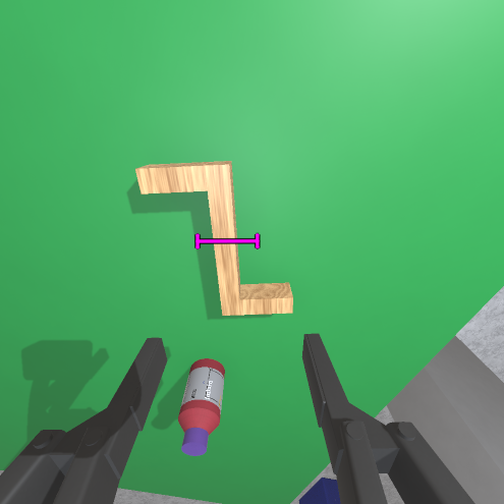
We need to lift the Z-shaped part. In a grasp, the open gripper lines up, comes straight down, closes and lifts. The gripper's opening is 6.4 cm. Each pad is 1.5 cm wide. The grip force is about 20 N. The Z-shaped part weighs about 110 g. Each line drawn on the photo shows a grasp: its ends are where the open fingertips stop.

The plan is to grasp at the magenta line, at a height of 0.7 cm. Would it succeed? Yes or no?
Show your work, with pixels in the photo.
Open fingertips: (197, 241) and (257, 241)
Way in: clear.
The fingers overlap it by 2.4 cm from their tips.
Width at the pads: 2.0 cm
Once gripped, the pads press on it head-on.
Weight: about 110 g
Center of mass: (226, 245), 0.1 cm horizontally from the middle of where it's gripped
The pads can hold that.
Answer: Yes
